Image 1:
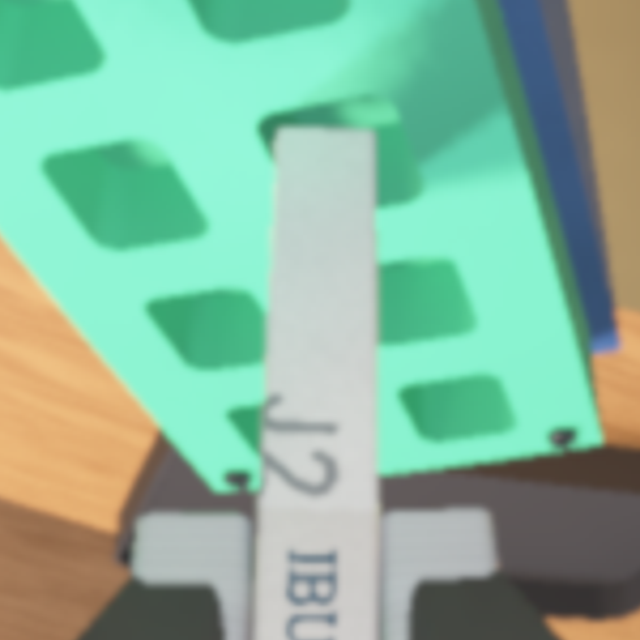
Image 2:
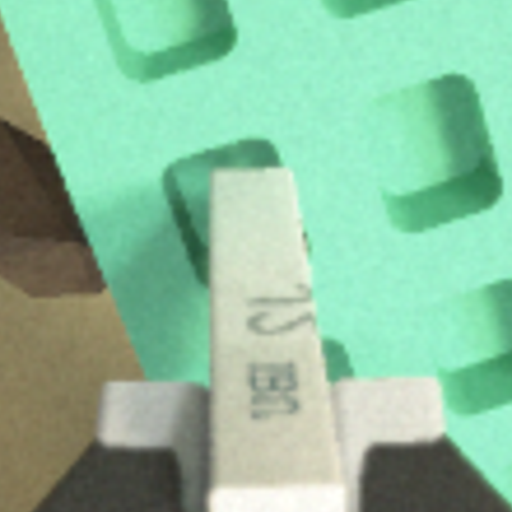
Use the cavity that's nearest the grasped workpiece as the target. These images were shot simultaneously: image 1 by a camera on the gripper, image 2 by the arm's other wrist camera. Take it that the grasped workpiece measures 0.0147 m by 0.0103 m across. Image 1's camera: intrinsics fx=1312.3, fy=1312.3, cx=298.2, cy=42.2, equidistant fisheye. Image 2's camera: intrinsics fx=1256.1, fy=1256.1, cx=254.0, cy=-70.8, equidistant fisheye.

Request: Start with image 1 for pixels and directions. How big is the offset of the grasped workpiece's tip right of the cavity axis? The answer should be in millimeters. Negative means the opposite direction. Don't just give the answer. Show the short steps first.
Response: Leading end at [325, 171], cavity at [342, 160]
Gap along the axis ≈ 1.6 mm
Pushed straight in, it lands at [326, 159]
Its miss has a component of 16.8 px left
Scale that way ≈ 9.16 px/mm
Offset = 16.8 / 9.16 = 1.8 mm
=> -1.8
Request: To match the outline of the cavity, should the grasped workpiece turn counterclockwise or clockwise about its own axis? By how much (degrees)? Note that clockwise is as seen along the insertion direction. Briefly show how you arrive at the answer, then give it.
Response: Across its leading end, its midline runs from [278, 170] to [373, 171]
Matched to the cavity, that would run from [280, 178] to [371, 162]
So it's rolled about 17° clockwise
=> counterclockwise, 17°
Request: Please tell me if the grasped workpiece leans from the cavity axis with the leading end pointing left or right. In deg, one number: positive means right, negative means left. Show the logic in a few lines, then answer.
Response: Leading end at [325, 171]
50 mm back along its center line: [316, 615]
If it were straight, that would be at [317, 615]
The difference has a component of 0.9 px left
At about 11.49 px/mm, that's 0.9 / 11.49 = 0.1 mm
Its back end leans asin(0.1 / 50) = 0° that way
=> 0
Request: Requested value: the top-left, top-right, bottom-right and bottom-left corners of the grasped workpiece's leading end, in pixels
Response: [276, 126], [375, 127], [371, 211], [280, 210]
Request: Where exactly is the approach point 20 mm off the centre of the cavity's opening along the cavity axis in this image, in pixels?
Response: [341, 315]
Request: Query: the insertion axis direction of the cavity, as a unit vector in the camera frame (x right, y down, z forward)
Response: [0.03, -0.72, 0.69]
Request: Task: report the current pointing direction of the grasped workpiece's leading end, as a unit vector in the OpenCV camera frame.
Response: [0.03, -0.72, 0.69]
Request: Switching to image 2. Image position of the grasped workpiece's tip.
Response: [251, 222]
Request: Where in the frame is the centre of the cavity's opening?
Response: [236, 216]
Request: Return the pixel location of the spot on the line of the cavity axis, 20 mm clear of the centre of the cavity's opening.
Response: [240, 289]
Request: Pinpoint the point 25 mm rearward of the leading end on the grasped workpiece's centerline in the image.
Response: [259, 318]
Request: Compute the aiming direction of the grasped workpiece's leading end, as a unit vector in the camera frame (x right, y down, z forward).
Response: [-0.03, -0.19, 0.98]
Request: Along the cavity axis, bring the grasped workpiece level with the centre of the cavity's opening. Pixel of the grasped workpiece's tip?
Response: [251, 217]
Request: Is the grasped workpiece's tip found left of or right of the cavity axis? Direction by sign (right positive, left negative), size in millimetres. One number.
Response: 1.8
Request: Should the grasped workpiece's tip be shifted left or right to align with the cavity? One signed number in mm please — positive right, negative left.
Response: -1.8
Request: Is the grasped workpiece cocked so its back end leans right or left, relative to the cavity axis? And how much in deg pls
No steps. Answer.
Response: 0°
